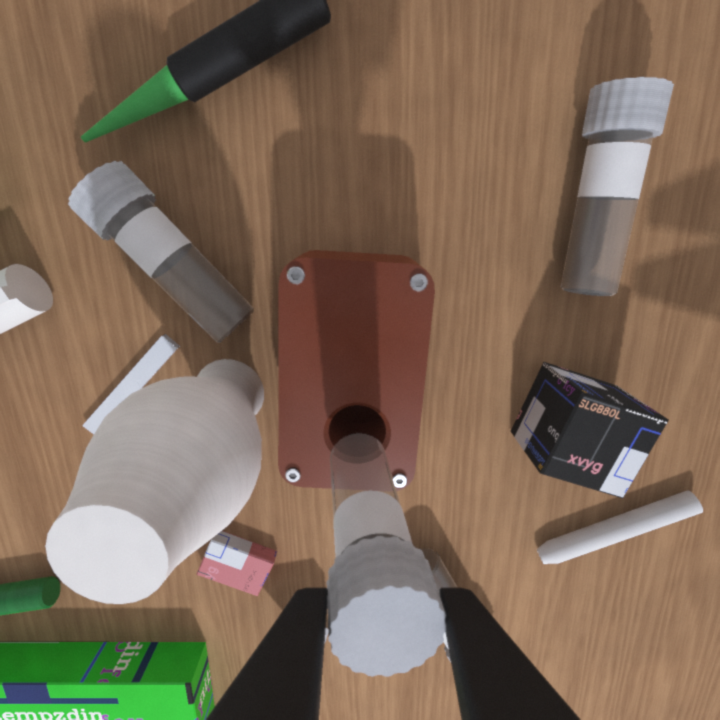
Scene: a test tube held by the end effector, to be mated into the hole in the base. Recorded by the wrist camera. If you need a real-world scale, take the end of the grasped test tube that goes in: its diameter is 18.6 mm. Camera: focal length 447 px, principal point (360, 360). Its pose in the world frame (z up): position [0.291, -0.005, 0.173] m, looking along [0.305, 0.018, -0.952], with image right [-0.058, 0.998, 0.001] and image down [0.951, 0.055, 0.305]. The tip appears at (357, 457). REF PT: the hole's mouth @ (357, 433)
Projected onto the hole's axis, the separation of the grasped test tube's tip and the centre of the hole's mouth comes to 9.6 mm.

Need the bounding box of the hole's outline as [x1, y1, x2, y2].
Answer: [328, 407, 386, 459]
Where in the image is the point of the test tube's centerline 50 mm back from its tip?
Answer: (378, 573)
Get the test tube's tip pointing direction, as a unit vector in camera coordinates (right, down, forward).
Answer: [-0.10, -0.32, 0.94]
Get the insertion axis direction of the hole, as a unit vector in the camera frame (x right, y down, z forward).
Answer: [0.00, -0.31, 0.95]
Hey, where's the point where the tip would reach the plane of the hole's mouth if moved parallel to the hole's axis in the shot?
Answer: (357, 443)
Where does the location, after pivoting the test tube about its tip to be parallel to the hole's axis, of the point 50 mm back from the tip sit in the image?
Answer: (356, 571)
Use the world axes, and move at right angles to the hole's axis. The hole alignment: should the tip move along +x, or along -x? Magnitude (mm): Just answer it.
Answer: -x, 3.7 mm
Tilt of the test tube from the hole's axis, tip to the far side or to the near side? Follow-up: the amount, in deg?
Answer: Near side, 1°
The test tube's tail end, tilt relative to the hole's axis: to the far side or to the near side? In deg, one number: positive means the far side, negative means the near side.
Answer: 1
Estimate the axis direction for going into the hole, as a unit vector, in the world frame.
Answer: [0.00, 0.00, -1.00]
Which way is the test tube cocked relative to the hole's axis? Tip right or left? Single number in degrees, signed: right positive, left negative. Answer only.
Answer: -6
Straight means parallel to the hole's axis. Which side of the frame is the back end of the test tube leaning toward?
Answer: Right
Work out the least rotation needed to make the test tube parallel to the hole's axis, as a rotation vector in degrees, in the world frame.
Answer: [6, -1, 0]
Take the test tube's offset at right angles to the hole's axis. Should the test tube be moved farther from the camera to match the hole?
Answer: No
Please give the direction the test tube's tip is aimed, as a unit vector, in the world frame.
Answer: [-0.01, -0.10, -1.00]
